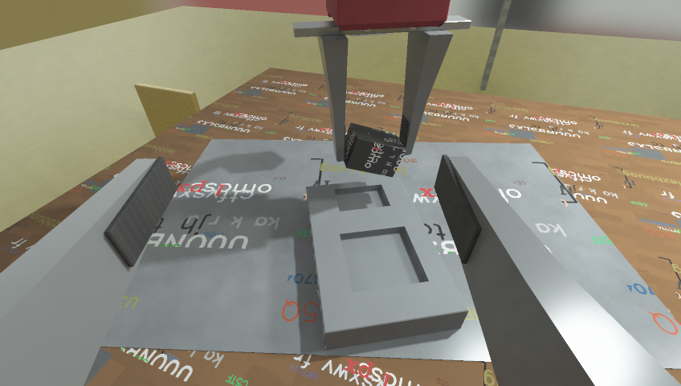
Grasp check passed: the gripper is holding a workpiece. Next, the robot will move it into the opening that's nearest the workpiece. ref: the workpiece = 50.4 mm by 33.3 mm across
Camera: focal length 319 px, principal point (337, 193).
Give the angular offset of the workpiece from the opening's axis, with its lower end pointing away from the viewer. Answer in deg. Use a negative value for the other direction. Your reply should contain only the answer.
-7

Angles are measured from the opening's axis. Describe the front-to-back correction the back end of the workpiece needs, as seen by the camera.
Leaning toward the camera

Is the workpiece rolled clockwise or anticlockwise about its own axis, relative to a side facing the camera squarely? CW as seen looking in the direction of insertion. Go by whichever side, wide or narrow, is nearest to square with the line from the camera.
anticlockwise

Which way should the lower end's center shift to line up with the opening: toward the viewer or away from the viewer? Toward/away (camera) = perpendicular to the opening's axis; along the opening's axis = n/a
toward

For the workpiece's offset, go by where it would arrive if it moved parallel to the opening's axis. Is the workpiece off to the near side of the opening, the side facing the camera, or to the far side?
far

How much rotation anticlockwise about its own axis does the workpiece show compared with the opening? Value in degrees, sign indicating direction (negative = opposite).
0

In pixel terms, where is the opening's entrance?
(361, 197)

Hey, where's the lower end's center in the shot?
(365, 164)

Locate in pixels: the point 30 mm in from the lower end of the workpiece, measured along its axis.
(377, 138)

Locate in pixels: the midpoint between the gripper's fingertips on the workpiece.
(372, 154)

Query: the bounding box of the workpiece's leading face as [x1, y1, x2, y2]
[340, 150, 392, 177]

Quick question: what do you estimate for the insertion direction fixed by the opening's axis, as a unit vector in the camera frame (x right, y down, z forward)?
[0.01, 0.77, 0.63]

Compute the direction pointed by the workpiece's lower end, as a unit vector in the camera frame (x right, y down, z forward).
[-0.32, 0.79, 0.53]

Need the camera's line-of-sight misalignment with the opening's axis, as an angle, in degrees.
50°

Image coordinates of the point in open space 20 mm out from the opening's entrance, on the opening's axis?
(362, 182)

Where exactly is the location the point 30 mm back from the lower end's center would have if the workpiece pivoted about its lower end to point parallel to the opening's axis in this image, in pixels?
(367, 137)

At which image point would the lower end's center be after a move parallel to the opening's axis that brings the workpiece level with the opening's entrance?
(364, 192)

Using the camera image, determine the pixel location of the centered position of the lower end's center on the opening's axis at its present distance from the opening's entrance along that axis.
(363, 168)
